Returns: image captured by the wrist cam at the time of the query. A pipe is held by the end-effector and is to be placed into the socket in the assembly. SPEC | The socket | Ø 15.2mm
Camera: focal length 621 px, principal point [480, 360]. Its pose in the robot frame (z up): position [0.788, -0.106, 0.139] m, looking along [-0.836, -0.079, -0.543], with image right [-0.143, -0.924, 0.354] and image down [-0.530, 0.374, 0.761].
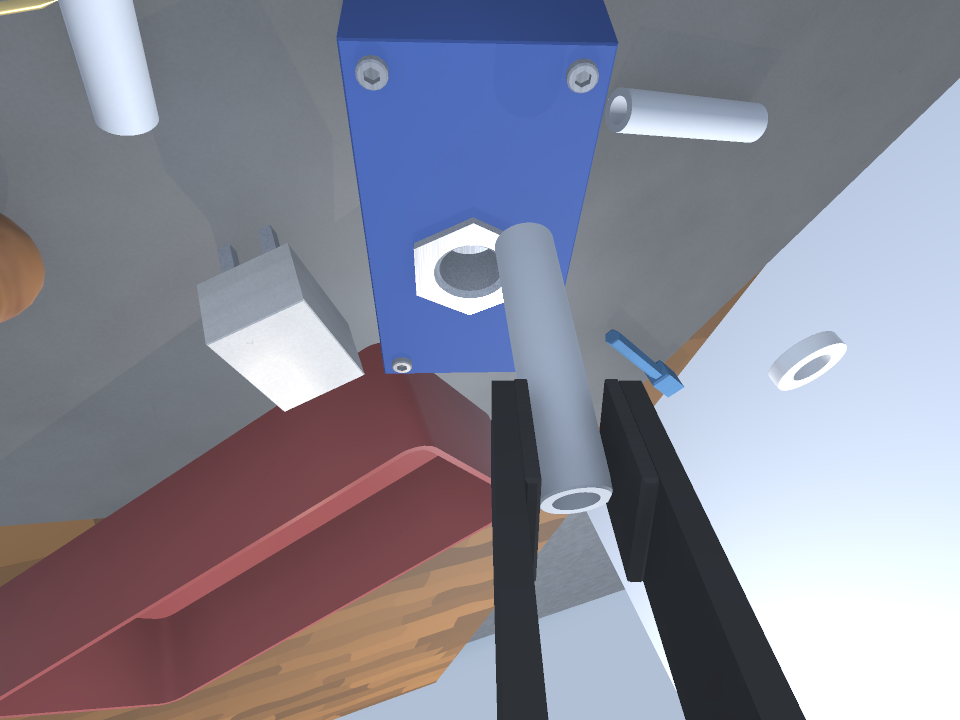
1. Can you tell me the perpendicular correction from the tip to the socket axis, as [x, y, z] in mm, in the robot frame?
[-19.4, 12.9, -2.9]
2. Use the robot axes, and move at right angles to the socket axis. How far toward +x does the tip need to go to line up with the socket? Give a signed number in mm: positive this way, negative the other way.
-19.4
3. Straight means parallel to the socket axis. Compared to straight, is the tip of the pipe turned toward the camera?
Yes
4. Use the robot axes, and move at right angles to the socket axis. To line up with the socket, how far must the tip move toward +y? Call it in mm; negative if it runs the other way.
12.9
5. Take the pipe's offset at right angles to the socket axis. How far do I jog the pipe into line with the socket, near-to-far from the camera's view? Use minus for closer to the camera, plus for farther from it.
+20.2 mm
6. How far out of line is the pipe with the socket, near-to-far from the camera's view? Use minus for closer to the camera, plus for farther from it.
-20.2 mm
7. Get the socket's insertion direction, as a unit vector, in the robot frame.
[-0.06, -0.31, -0.95]
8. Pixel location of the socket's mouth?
[471, 273]
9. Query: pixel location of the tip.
[523, 244]
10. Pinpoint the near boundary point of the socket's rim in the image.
[468, 249]
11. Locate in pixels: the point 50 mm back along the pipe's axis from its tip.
[571, 480]
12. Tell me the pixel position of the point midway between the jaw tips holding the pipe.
[562, 423]
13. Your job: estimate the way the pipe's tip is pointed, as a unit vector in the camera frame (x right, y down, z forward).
[-0.11, -0.83, 0.54]
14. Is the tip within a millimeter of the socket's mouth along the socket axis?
No
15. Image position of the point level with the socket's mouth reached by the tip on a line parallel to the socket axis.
[518, 201]
